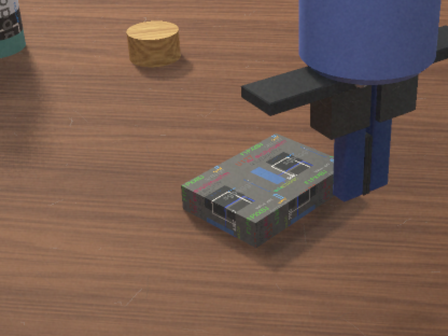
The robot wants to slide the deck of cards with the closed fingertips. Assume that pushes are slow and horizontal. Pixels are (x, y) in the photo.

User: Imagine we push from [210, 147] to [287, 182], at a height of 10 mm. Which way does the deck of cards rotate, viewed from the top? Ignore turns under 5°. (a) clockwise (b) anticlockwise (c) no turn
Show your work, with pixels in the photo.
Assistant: In the photo, it goes mostly right.
The center of mass is at [266, 186].
The push's line passes above the center of mass.
Pushing right, above the center of mass, turns it clockwise.
Answer: a
